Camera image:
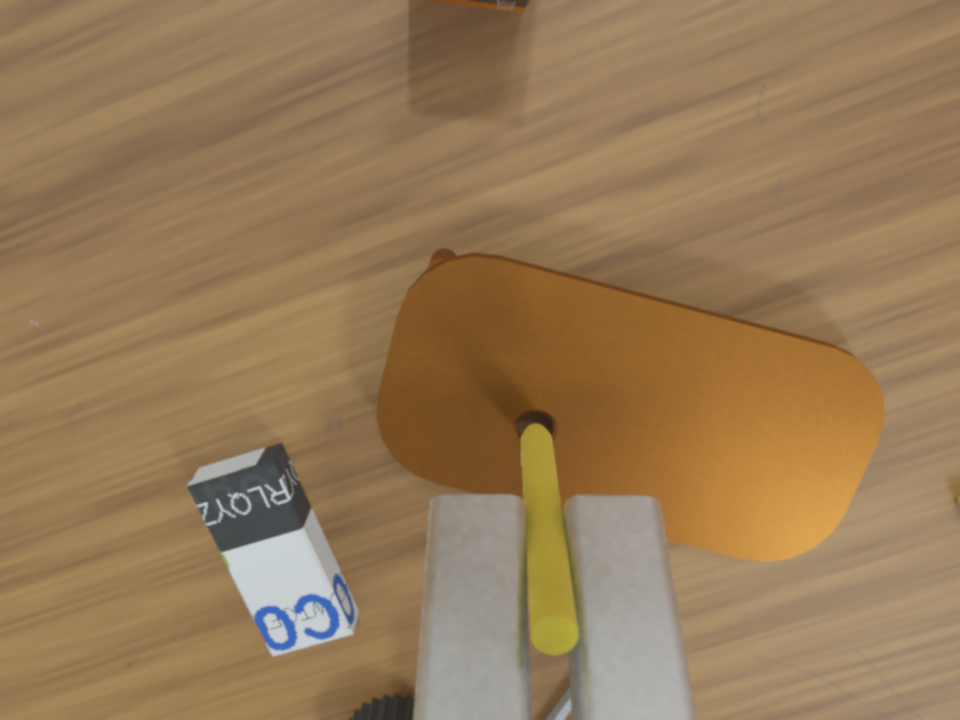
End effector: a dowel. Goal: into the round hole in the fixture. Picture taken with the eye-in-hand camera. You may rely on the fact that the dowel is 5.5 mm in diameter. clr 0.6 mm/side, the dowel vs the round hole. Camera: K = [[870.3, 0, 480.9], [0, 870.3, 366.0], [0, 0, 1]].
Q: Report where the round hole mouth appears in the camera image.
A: (535, 430)

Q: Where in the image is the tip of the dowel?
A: (535, 433)

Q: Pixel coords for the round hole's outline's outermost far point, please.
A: (536, 447)

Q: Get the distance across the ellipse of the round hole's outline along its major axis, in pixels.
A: 38 px

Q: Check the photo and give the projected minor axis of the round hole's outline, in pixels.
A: 34 px

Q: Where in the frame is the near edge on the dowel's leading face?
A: (534, 423)

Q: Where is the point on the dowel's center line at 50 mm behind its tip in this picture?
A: (551, 603)

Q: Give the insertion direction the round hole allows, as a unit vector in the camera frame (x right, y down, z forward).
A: [0.02, -0.34, 0.94]

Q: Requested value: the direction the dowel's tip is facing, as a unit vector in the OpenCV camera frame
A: [0.02, -0.34, 0.94]

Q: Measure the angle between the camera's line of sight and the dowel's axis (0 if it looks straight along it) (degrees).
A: 25°

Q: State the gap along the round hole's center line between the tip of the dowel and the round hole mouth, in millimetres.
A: 1.6 mm

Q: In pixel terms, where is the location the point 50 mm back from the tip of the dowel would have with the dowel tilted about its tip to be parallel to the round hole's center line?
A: (551, 603)

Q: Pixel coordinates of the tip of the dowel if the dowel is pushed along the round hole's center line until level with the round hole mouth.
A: (535, 429)
